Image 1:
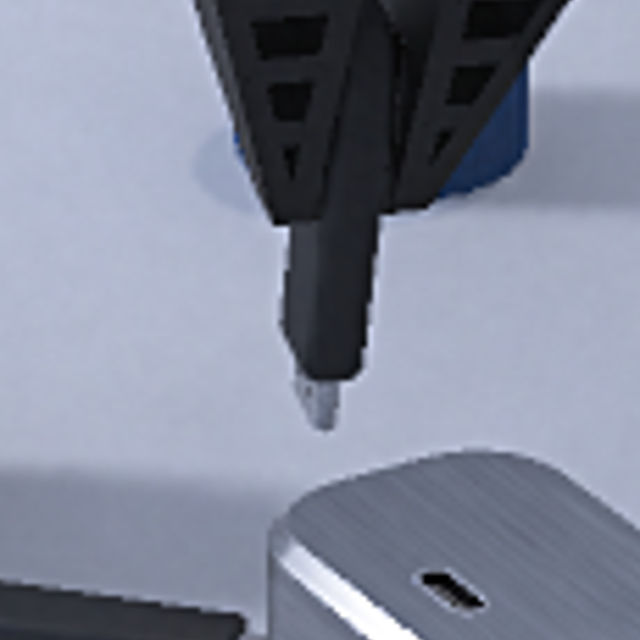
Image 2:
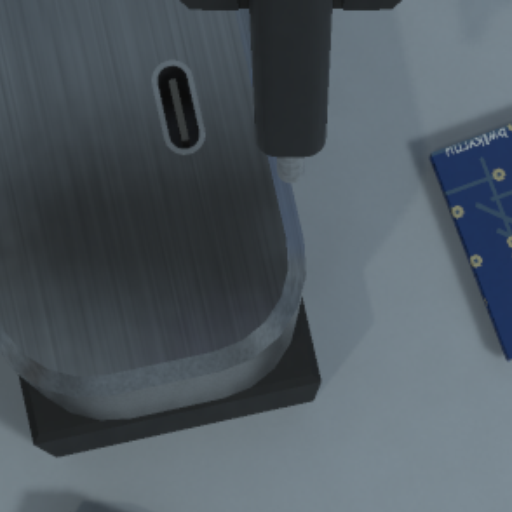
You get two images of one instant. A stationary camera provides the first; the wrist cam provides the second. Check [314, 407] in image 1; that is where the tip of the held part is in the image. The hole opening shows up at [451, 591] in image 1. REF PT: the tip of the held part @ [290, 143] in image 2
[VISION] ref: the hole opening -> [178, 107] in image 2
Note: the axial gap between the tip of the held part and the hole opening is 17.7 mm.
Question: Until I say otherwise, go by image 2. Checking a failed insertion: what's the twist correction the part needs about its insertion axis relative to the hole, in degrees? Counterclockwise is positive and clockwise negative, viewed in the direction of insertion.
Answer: 13°
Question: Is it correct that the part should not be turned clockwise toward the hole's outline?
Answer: Yes
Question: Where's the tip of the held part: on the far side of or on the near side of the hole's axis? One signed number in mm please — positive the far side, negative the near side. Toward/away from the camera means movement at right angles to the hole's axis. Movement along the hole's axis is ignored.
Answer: -9
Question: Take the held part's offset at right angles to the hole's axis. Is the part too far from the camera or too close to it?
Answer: Too close to the camera, by 9 mm.
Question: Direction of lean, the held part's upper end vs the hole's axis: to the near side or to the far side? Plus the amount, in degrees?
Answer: Far side, 12°
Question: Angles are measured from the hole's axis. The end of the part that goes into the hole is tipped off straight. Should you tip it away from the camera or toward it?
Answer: away
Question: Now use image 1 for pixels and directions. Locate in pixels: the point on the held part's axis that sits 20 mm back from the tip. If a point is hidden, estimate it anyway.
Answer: [333, 241]
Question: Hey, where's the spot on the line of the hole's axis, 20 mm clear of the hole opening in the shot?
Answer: [453, 410]
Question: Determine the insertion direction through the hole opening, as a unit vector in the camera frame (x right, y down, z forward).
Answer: [-0.02, 0.87, 0.49]
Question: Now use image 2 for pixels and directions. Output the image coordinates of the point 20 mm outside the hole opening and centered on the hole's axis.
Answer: [168, 39]
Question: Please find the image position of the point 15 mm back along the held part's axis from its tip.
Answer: [290, 55]
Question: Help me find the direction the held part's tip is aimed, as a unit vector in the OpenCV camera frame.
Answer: [0.00, 0.27, 0.96]
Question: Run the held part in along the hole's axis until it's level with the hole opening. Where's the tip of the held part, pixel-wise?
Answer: [285, 191]
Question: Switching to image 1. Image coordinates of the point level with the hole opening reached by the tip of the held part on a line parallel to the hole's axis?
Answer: [314, 567]
